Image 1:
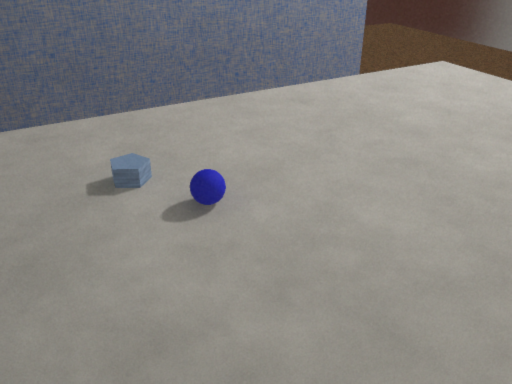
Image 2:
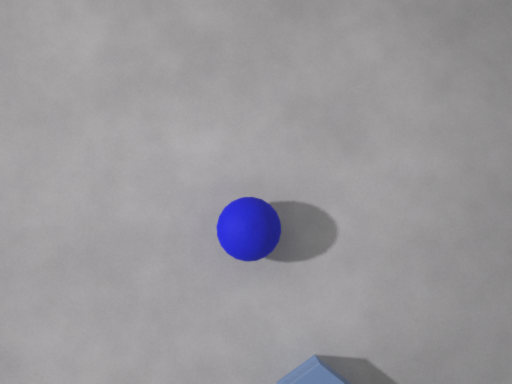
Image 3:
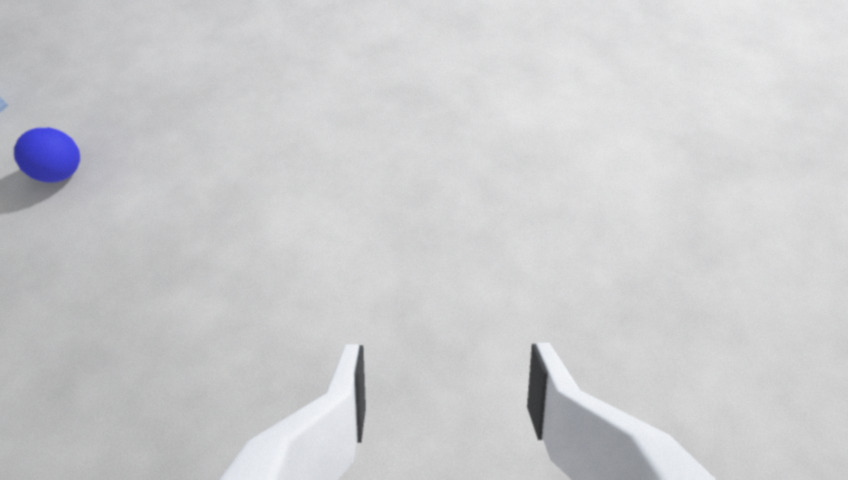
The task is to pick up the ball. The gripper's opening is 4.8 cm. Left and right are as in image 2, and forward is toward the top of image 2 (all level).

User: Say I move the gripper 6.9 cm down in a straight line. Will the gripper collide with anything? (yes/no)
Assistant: no
